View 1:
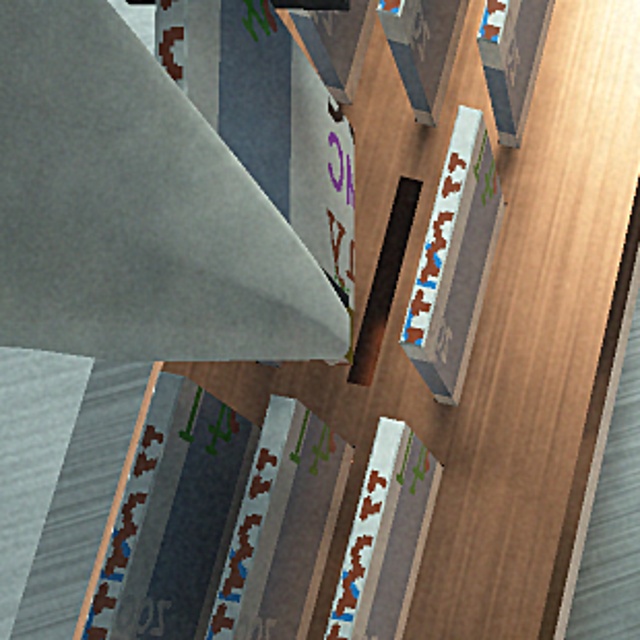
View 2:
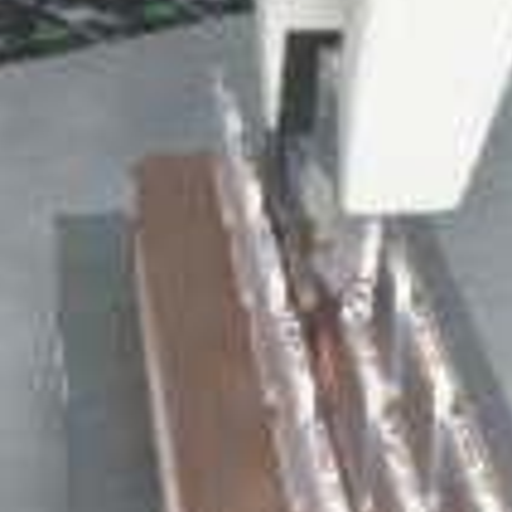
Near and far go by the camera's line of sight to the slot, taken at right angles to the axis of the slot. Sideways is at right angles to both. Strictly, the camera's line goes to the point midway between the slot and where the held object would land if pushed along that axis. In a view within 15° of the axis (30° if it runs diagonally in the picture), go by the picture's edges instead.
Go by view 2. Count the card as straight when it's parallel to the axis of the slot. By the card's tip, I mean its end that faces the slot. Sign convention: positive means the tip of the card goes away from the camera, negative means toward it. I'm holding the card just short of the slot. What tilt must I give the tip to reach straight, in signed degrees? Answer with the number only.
2

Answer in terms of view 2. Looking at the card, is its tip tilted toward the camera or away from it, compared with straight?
toward

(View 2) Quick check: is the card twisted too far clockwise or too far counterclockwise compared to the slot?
counterclockwise

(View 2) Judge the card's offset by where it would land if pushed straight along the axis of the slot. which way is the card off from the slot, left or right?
right

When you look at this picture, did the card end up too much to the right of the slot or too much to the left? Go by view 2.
right

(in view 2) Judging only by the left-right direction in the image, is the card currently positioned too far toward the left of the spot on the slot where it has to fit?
No

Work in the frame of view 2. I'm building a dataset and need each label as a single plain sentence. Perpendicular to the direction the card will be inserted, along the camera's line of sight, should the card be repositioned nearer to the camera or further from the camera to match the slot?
It should be repositioned nearer to the camera.

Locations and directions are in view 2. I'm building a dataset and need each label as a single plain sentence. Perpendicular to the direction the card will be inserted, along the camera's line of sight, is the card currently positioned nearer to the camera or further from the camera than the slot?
It is positioned further from the camera.

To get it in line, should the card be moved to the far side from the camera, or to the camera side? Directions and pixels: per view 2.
To the camera side, 1.9 mm.

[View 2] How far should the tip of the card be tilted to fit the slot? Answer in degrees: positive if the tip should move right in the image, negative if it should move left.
+4°

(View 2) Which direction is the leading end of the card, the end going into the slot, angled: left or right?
left

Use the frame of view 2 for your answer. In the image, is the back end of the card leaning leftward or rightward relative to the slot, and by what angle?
Rightward, 4°
